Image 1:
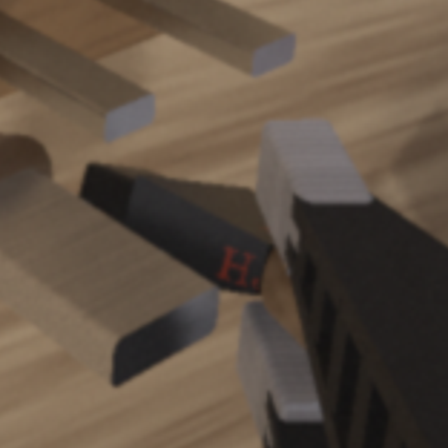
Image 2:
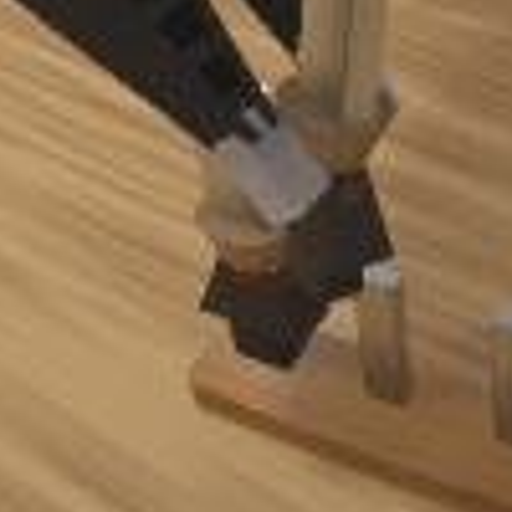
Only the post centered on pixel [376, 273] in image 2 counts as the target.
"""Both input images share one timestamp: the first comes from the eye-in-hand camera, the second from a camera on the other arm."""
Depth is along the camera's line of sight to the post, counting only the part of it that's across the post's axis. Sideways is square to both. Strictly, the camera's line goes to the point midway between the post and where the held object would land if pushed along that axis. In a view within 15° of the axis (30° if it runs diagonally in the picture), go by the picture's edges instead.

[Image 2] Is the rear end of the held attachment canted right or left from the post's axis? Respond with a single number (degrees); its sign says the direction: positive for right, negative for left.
+9
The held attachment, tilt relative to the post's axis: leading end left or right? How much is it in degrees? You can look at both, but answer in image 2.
Left, 9°
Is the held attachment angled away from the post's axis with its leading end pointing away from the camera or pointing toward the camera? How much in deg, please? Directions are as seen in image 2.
Toward, 2°
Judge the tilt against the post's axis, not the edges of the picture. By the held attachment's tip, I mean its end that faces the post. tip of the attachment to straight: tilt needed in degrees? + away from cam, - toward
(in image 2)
+2°
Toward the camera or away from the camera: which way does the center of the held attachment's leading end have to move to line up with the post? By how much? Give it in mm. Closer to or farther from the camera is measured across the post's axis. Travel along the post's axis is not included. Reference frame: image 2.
Away, 2.9 mm
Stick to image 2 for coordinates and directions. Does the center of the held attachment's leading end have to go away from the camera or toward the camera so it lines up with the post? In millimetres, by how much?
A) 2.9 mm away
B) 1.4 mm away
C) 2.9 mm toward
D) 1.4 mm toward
A
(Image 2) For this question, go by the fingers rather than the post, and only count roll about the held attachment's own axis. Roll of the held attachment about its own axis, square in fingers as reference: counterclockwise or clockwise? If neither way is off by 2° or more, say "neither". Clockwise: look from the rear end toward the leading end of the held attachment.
Clockwise
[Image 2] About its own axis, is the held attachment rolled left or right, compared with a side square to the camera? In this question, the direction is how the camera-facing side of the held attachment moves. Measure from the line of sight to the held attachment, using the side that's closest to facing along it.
Right
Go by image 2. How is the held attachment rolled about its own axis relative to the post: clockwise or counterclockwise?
Clockwise
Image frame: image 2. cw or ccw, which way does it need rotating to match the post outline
ccw
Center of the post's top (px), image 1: (130, 118)
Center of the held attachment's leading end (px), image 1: (107, 197)
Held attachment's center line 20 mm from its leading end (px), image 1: (247, 253)
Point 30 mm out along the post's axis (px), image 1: (329, 231)
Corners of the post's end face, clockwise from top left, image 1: (106, 113), (156, 92), (153, 122), (104, 144)
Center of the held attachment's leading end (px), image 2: (323, 278)
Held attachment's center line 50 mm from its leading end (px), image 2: (342, 18)
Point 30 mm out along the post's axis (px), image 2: (363, 133)
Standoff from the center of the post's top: 2.8 mm
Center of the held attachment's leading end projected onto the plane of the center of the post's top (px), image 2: (324, 290)
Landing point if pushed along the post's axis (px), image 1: (91, 187)
